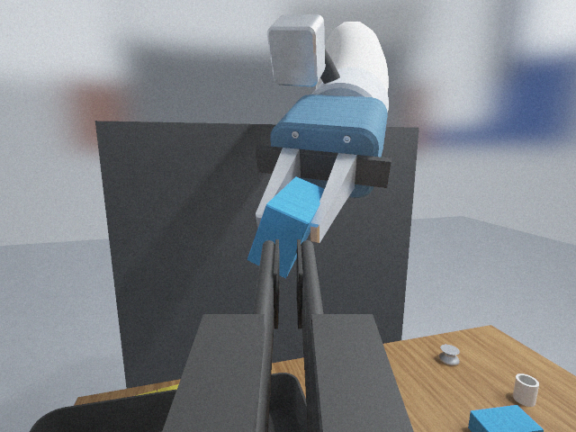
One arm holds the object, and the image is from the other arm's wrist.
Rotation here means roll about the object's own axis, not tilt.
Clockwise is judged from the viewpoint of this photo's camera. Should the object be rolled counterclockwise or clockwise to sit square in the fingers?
Counterclockwise
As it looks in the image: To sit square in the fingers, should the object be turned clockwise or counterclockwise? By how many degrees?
17 degrees counterclockwise
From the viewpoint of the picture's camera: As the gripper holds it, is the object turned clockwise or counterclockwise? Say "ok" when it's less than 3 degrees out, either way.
Clockwise
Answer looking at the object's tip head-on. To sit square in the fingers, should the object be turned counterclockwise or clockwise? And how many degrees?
17 degrees counterclockwise
